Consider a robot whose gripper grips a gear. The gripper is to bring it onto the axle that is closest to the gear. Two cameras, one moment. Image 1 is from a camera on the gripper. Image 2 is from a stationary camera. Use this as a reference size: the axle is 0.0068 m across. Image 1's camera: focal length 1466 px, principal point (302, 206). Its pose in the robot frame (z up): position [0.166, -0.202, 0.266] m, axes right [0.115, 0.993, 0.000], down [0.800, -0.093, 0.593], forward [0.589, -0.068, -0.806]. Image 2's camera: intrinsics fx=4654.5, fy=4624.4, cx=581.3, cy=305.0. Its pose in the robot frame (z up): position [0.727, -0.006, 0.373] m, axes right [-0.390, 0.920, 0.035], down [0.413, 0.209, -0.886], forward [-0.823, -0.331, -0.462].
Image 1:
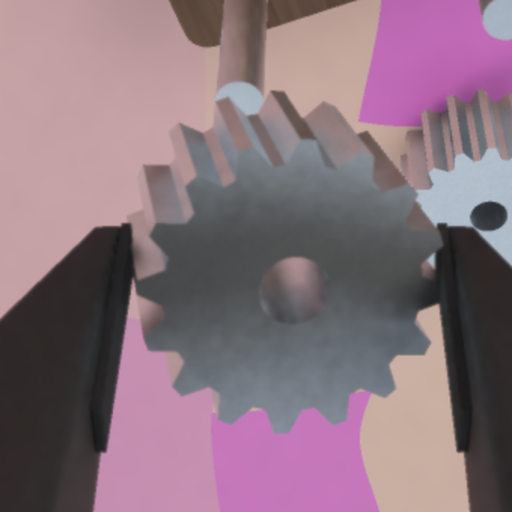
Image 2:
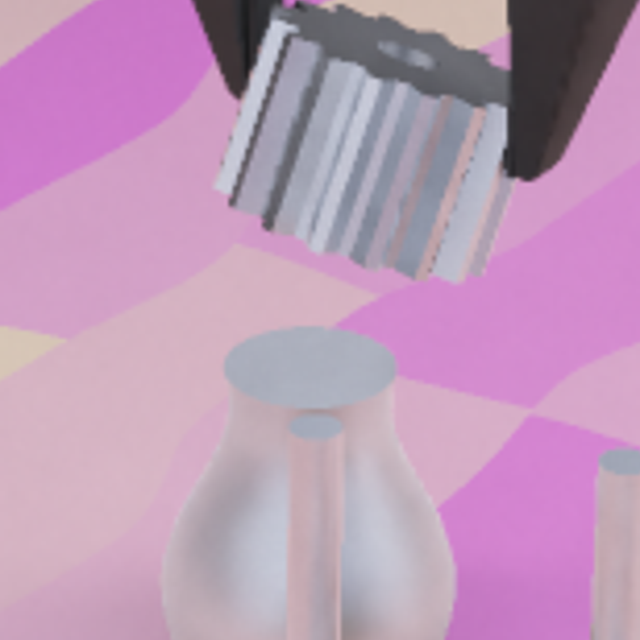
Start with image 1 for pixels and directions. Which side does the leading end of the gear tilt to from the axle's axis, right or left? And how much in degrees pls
8° left
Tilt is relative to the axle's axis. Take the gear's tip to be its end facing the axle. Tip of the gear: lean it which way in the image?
Right
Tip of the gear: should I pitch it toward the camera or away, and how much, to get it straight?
Toward, 19°
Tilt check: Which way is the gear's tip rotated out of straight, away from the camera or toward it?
The tip is rotated 19° away from the camera.
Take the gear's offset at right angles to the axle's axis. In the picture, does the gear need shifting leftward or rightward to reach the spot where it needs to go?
It needs shifting leftward.
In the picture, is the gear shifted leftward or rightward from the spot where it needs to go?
It's shifted rightward.
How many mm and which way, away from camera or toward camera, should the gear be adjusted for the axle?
0.7 mm away from the camera.
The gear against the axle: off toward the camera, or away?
toward the camera
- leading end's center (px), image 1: (265, 226)
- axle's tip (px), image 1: (239, 102)
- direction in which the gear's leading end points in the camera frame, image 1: [-0.16, -0.31, 0.94]
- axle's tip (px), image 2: (315, 427)
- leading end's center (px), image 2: (349, 224)
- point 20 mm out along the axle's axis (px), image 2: (317, 284)
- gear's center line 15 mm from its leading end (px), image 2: (389, 110)
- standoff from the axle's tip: 29.2 mm
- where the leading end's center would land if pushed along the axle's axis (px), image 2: (346, 435)
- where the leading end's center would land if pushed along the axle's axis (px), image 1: (270, 100)
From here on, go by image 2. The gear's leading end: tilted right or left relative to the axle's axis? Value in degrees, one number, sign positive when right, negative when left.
-18
